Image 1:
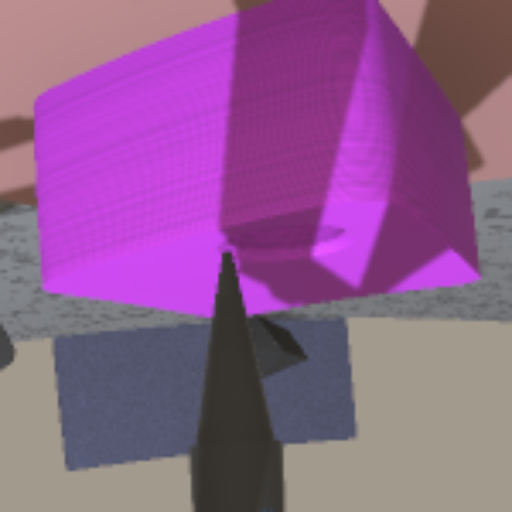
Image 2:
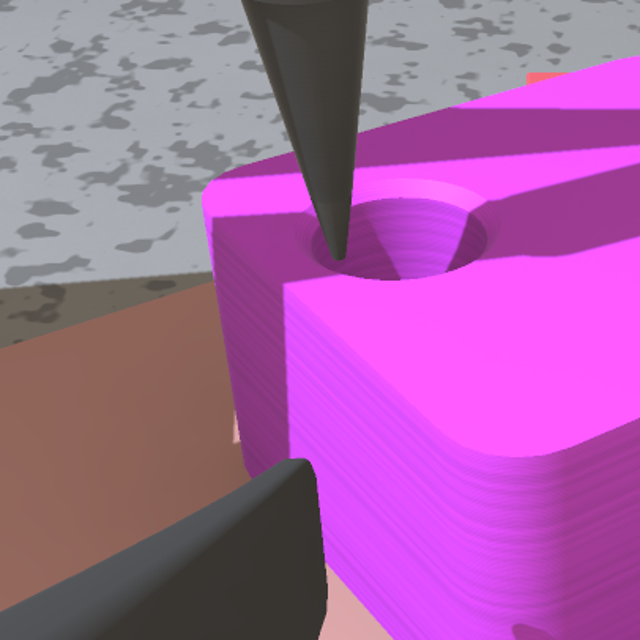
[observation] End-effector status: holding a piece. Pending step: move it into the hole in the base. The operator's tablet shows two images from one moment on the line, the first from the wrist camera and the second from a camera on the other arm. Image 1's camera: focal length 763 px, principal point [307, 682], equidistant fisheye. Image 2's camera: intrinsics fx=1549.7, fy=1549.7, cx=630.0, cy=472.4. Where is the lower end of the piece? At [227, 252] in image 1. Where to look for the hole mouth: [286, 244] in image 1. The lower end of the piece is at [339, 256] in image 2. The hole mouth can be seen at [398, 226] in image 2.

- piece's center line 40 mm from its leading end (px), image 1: [236, 462]
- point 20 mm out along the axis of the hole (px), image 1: [295, 340]
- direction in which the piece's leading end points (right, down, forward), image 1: [-0.04, -0.96, -0.28]
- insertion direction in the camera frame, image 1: [-0.09, -0.95, -0.30]
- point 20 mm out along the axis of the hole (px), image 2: [387, 82]
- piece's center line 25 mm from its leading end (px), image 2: [315, 69]
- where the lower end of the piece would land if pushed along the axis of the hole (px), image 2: [340, 275]
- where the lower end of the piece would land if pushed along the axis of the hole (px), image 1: [226, 239]
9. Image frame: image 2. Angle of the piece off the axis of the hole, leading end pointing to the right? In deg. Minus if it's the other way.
1
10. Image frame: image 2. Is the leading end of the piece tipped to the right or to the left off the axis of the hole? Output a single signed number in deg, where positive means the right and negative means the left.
1
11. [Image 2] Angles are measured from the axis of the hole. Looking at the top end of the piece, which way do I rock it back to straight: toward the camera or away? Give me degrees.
Away from the camera, 3°
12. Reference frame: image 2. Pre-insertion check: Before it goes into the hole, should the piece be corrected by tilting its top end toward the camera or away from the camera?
Its top end should be tilted 3° away from the camera.
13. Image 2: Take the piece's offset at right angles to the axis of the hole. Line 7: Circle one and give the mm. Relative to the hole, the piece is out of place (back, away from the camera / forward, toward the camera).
Forward, toward the camera, 11 mm
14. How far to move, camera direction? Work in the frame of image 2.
11 mm away from the camera.
